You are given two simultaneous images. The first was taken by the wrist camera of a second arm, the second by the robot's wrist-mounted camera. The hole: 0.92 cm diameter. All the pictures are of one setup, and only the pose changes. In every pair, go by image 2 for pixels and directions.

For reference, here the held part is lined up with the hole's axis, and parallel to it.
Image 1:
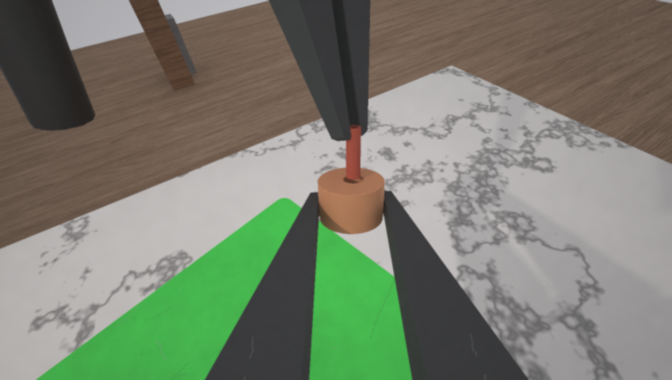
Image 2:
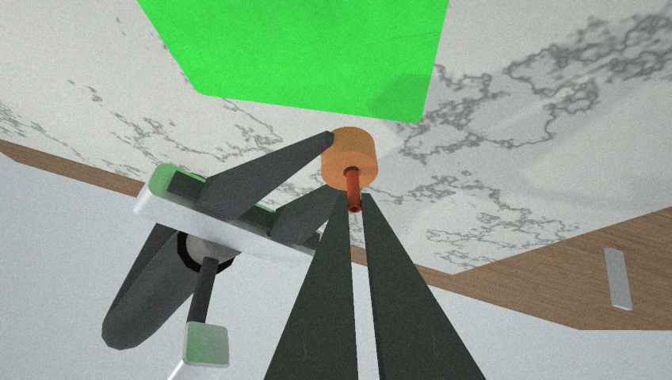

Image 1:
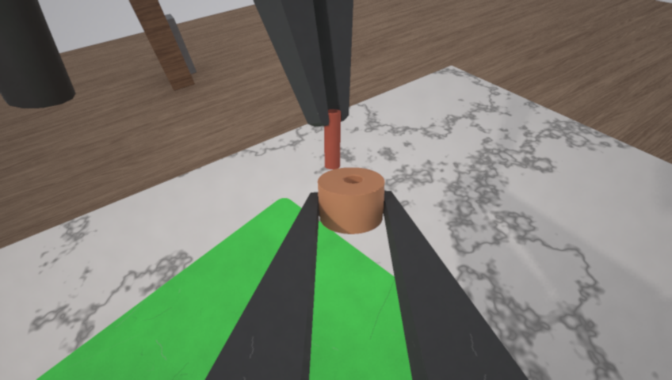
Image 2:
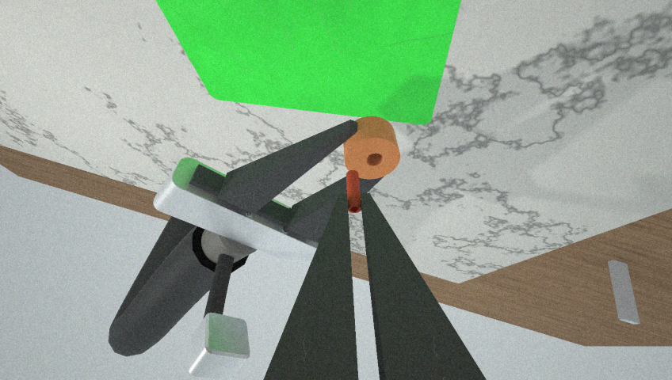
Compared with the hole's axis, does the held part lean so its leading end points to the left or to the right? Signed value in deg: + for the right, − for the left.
1

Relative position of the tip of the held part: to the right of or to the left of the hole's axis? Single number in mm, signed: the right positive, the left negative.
-13

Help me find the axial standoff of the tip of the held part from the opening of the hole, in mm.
11

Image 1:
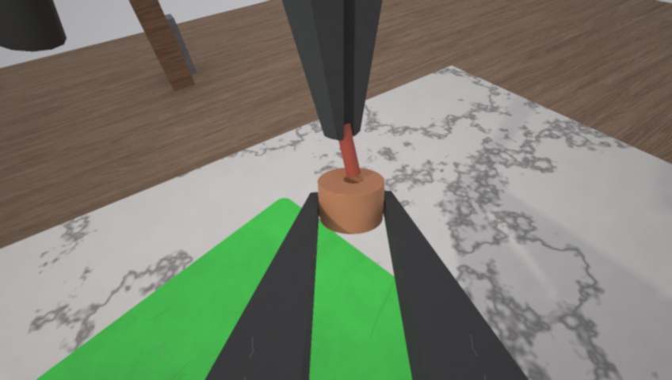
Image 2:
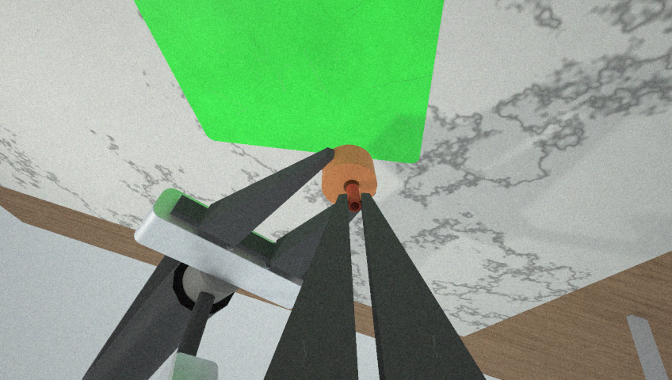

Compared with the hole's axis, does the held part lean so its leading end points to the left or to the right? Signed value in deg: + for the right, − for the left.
-1

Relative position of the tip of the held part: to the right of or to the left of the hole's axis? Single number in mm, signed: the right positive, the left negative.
0

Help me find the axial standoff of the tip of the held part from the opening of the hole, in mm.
2

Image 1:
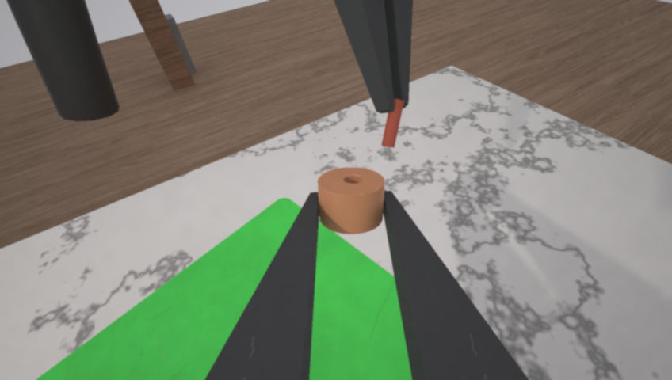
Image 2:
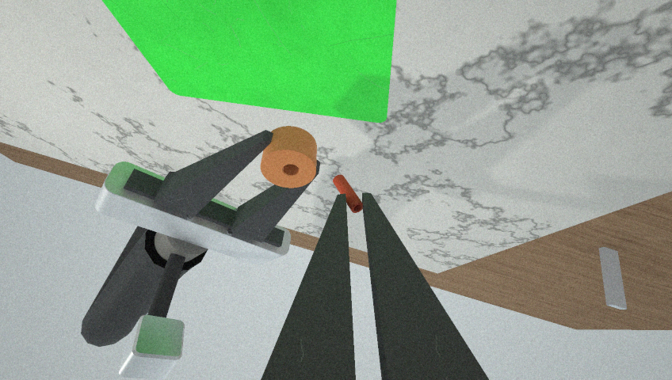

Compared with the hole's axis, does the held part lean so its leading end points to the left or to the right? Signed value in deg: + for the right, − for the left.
-22

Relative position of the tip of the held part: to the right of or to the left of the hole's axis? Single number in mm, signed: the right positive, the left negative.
27

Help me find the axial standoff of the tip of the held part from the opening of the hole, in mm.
9

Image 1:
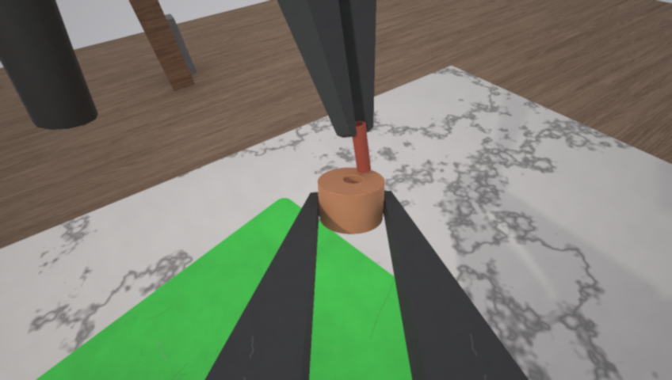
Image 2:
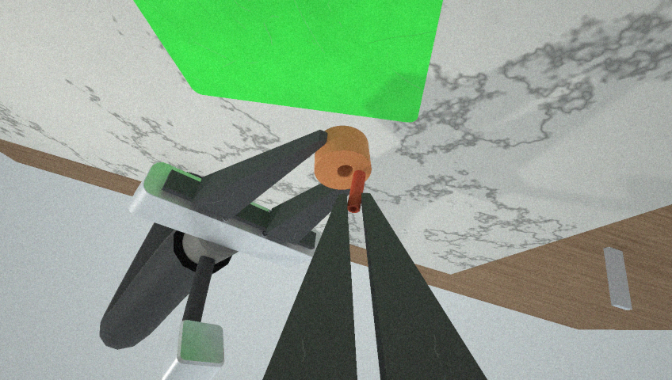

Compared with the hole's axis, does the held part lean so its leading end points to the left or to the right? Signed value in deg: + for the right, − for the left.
12

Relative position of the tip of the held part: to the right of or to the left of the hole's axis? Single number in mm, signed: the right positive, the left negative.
8

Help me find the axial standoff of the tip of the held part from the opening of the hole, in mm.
3
